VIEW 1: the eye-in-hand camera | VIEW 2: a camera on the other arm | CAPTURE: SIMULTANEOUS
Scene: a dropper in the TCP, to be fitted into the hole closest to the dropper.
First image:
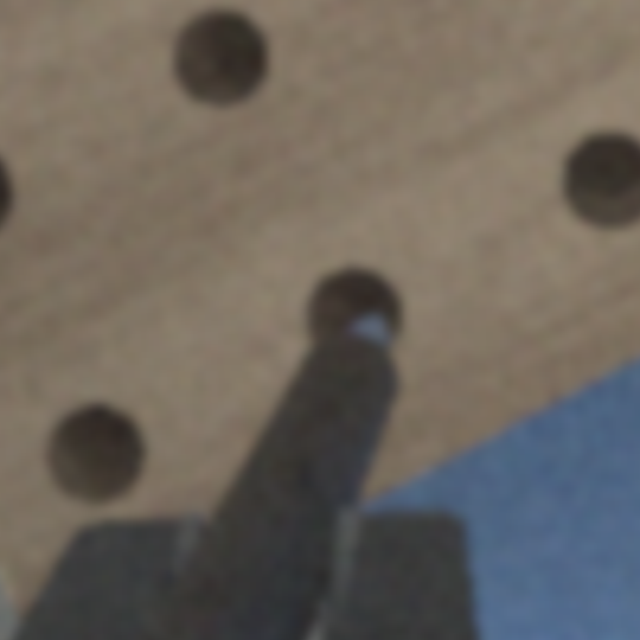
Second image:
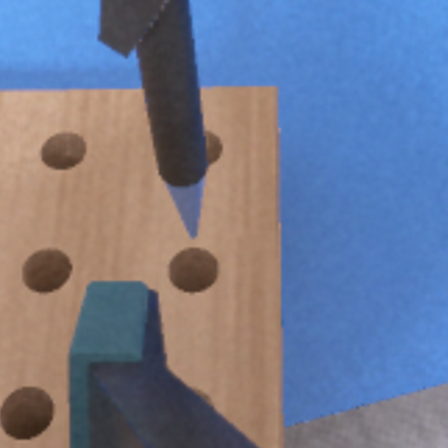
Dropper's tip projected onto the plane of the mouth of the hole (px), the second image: (196, 256)
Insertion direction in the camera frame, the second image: [0.08, 0.59, 0.80]
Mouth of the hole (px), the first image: (353, 317)
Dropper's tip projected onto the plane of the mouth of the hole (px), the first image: (383, 307)
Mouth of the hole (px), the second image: (193, 269)
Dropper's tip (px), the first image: (375, 324)
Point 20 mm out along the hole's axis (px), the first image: (329, 364)
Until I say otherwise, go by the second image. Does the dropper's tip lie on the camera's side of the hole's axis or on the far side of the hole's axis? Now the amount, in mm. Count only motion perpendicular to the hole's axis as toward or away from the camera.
2.9 mm to the far side
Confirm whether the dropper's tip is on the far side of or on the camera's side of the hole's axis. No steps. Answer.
Far side
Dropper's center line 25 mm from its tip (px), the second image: (181, 158)
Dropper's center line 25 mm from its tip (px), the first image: (345, 388)
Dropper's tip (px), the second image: (193, 235)
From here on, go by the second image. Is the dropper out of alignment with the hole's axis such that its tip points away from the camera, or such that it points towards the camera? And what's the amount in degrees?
0°
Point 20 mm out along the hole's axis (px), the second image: (184, 214)
